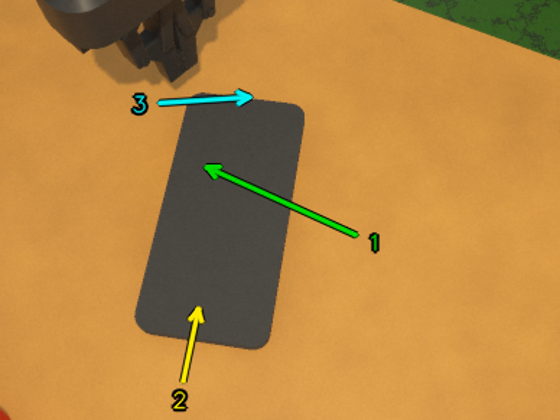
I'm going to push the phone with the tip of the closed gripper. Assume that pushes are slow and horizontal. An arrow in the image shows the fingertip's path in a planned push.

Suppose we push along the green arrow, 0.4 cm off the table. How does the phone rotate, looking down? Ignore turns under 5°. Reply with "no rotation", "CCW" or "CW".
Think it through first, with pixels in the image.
The push goes from (355, 234) to (207, 167).
In the image, it goes mostly left.
The center of mass is at (226, 211).
The push's line passes above the center of mass.
Pushing left, above the center of mass, turns it counterclockwise.
Answer: CCW
